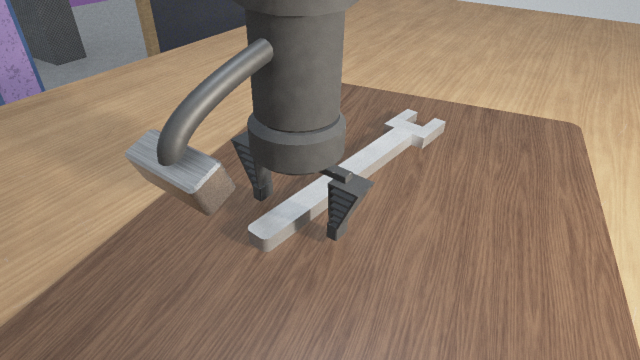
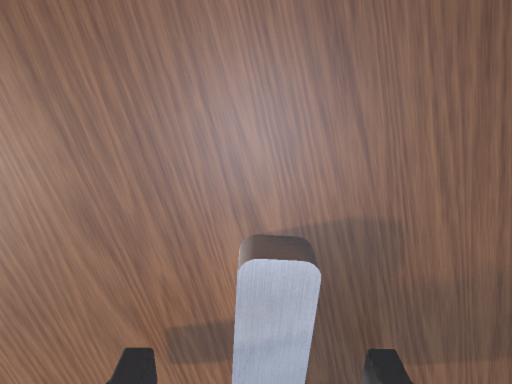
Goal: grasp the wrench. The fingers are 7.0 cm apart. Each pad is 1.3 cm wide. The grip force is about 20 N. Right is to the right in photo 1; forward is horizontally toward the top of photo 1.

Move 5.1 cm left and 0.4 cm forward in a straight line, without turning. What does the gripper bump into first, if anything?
The wrench
